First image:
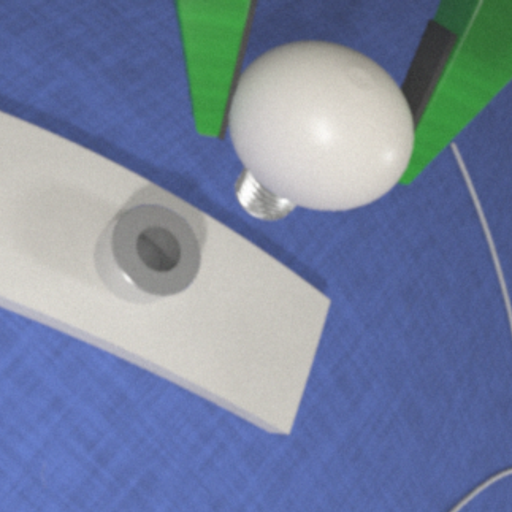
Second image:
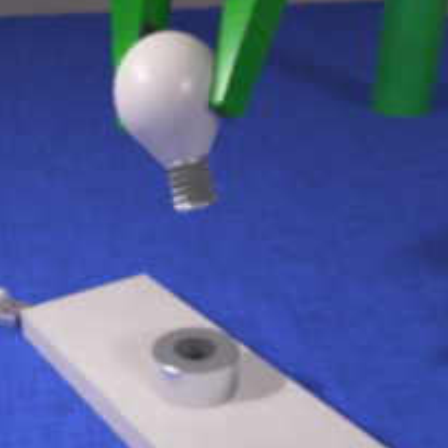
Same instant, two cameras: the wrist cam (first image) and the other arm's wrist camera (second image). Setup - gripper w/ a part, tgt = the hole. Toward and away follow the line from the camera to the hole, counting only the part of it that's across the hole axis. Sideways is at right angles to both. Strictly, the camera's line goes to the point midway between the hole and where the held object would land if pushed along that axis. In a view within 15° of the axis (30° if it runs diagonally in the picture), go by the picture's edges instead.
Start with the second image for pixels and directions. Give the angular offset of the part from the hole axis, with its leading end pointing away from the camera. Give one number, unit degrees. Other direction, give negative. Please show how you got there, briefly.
If it were straight, the part would be seen about 69° from end-on
It's seen about 82° from end-on
Its back end leans 82 - 69 = 13° away from the camera, so its leading end points toward the camera
Answer: -13
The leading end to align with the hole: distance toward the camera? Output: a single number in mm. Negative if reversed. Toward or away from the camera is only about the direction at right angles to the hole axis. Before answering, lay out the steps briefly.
The second image: leading end at (197, 205), hole at (195, 348)
The first image: leading end at (263, 194), hole at (159, 248)
Let g be the gap along the axis, d the offset away from the second image's camera, and s the offset to the right in the second image
s ≈ 0.2 mm
In the second image it looks 37.3 mm out along the axis: 0.85 g + 0.53 d = 37.3
In the first image it looks -0.3 mm across the axis (down is positive): -1.0 d = -0.3
Solving: g = 43.7 mm, d = 0.3 mm
Answer: 0.3
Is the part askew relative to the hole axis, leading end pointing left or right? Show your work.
Leading end at (197, 205)
30 mm back along its center line: (168, 83)
If it were straight, that would be at (197, 83)
The difference has a component of 30.1 px left
At about 4.16 px/mm, that's 30.1 / 4.16 = 7.2 mm
Its back end leans asin(7.2 / 30) = 14° that way, so its leading end points right
Answer: right
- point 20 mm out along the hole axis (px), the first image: (199, 227)
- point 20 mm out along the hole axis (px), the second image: (195, 287)
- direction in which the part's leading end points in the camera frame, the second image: [0.25, 0.90, 0.37]
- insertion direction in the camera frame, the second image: [0.01, 0.81, 0.59]
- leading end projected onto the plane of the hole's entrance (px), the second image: (196, 348)
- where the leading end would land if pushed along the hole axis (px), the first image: (159, 247)
